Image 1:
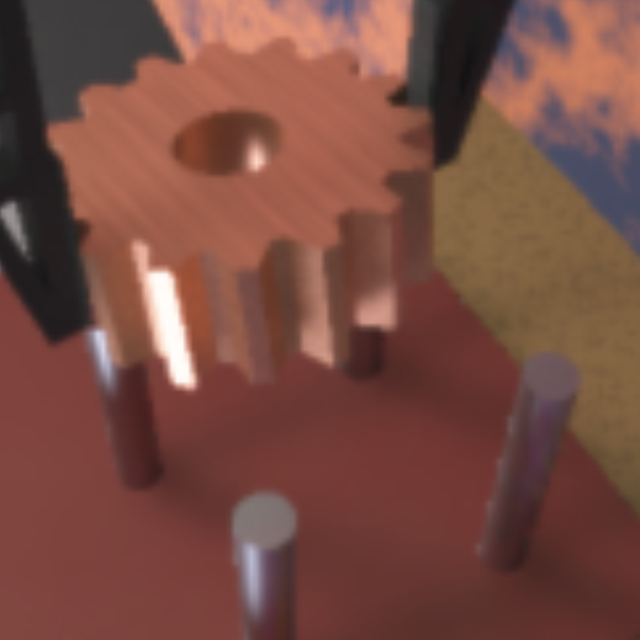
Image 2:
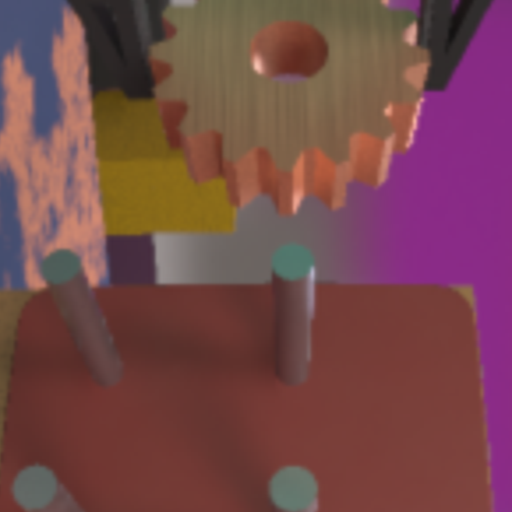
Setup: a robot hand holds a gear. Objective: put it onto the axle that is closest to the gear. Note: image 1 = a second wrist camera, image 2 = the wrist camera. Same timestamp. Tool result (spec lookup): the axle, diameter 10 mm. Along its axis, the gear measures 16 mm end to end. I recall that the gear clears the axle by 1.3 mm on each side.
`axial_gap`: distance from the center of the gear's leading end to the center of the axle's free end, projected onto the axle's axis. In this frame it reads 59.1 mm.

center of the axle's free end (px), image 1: (264, 520)
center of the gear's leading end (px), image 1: (245, 252)
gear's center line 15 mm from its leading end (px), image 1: (229, 151)
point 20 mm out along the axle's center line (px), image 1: (261, 450)
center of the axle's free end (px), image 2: (292, 261)
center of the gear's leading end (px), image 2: (289, 103)
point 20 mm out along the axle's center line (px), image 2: (292, 213)
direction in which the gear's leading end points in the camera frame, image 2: [0.00, 0.19, 0.98]
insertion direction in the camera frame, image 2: [0.00, 0.36, 0.93]
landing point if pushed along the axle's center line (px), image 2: (289, 272)
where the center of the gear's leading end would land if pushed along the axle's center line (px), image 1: (258, 503)
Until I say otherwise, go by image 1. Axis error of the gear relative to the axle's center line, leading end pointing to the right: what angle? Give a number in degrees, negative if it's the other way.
5
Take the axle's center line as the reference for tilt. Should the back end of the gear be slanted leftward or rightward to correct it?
It should be slanted rightward.
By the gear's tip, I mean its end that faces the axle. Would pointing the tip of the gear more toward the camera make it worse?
Yes
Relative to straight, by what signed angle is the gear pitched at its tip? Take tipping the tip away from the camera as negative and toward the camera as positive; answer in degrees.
+9°
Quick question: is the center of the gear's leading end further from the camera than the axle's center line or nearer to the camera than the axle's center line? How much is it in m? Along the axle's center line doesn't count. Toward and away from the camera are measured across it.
further, 0.0030 m
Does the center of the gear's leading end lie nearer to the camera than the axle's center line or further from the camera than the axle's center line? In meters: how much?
further, 0.0030 m
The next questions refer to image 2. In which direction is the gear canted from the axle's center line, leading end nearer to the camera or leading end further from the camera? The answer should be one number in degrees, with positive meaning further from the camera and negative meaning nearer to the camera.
10
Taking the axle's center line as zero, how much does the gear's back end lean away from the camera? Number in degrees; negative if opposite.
-10
